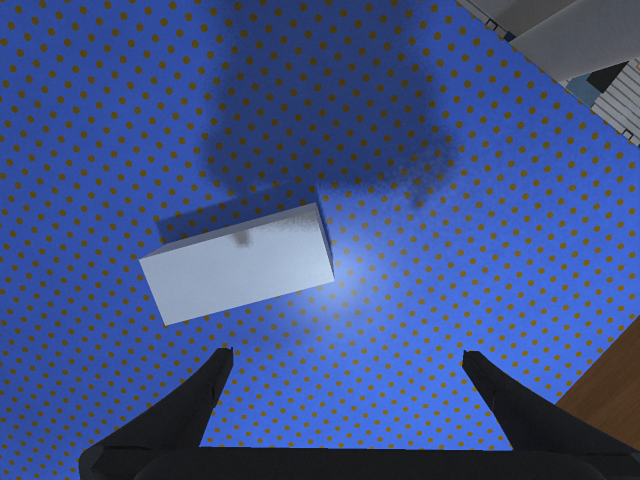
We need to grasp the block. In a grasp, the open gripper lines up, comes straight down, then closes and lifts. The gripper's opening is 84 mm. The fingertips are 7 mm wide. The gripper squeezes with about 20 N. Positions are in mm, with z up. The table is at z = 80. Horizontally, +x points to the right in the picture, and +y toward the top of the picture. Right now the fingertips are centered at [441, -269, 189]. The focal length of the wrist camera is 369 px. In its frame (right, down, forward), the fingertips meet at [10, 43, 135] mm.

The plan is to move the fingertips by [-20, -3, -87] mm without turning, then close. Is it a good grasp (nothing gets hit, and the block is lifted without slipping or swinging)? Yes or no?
No

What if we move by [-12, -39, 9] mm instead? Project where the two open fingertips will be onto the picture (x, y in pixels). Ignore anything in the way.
[201, 463] and [430, 466]

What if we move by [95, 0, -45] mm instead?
[450, 307] and [624, 309]

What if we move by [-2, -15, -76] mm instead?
[261, 309] and [407, 311]

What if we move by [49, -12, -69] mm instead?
[351, 311] and [503, 312]

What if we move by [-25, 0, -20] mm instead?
[184, 330] and [384, 332]

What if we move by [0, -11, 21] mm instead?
[219, 422] and [484, 426]
